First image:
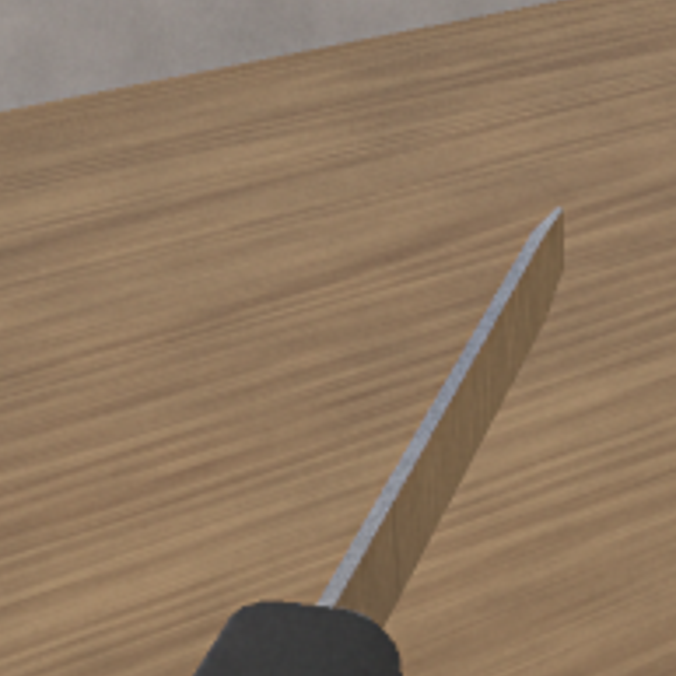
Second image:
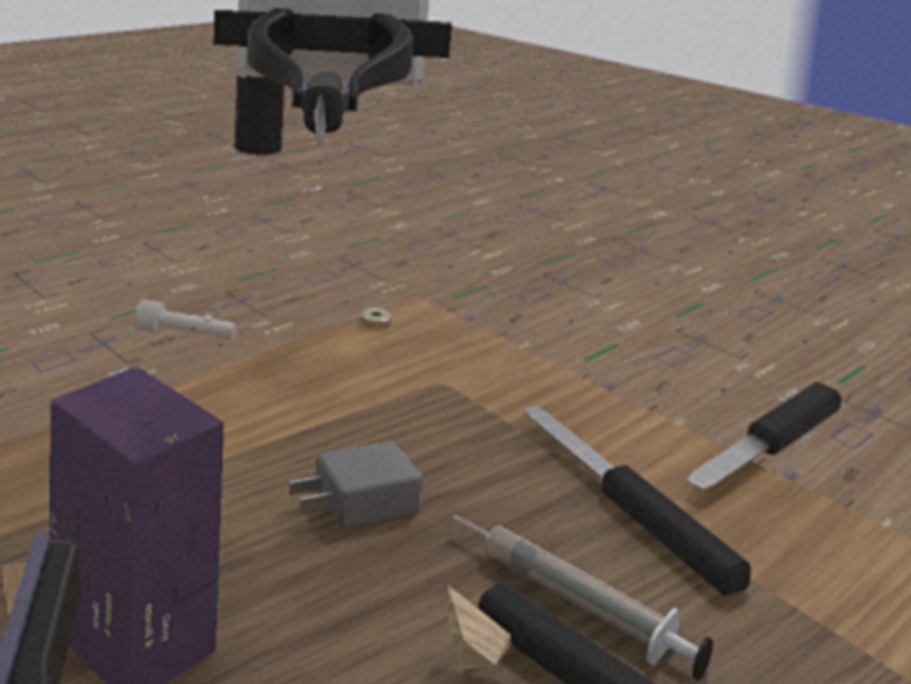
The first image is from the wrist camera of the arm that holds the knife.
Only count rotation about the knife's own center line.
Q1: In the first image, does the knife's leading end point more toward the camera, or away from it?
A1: Away
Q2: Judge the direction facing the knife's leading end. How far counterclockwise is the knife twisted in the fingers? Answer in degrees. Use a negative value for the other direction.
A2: 8
